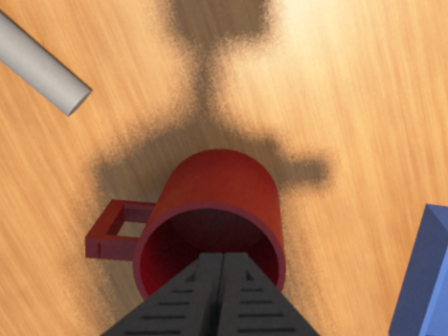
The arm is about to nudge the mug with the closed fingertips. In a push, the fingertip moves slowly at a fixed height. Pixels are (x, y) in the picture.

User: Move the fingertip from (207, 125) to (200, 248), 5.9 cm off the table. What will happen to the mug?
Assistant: It slides along with almost no turn.
